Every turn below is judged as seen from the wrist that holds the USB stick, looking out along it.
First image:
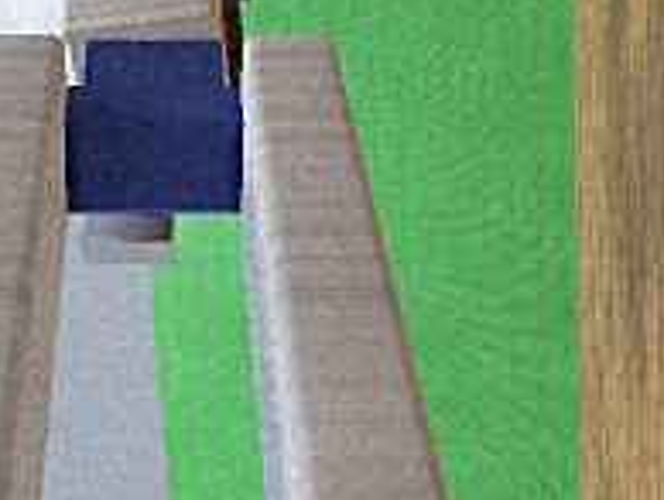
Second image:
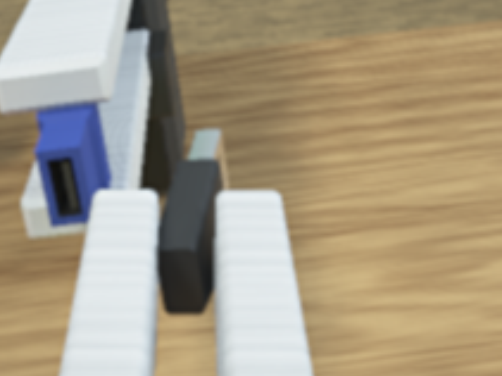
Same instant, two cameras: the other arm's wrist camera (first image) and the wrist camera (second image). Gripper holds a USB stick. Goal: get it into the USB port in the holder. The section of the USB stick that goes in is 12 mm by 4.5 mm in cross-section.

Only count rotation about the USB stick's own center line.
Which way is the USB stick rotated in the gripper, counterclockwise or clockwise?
Counterclockwise
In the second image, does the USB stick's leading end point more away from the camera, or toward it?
Away
